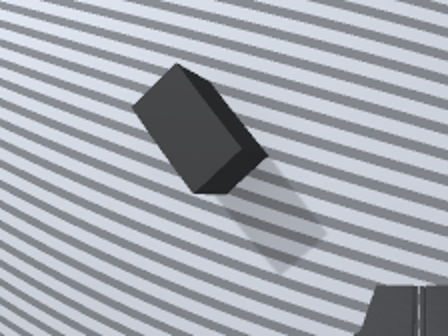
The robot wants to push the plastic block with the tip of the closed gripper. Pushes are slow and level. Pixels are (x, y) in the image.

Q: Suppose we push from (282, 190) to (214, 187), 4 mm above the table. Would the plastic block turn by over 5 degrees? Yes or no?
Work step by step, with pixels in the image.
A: In the image, it goes mostly left.
The center of mass is at (201, 132). Projected to the push's height, it's at (213, 136).
The push's line passes below the center of mass.
Pushing left, below the center of mass, turns it clockwise.
Answer: Yes
